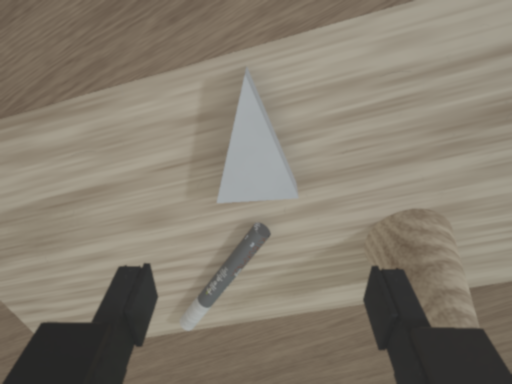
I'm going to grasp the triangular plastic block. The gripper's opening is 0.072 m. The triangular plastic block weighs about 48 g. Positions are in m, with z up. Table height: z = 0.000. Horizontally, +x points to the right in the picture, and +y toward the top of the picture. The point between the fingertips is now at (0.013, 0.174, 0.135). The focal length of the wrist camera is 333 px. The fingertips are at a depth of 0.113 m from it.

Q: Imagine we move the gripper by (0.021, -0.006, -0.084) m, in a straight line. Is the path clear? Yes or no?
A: Yes

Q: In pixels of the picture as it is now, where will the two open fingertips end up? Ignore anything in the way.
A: (234, 173) and (363, 174)

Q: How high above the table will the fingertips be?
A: 0.051 m

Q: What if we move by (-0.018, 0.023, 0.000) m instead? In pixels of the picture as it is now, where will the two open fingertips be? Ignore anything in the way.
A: (84, 225) and (321, 227)

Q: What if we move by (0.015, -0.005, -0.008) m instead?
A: (202, 272) and (399, 275)

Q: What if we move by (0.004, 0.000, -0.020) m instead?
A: (179, 241) and (364, 243)

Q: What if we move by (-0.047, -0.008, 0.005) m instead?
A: (19, 307) and (228, 309)

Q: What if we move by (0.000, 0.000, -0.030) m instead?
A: (174, 225) and (347, 227)

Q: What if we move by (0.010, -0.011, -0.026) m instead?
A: (199, 252) and (370, 253)

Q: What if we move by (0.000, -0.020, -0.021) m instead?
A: (176, 275) and (344, 277)

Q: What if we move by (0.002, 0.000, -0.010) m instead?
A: (168, 259) and (366, 261)
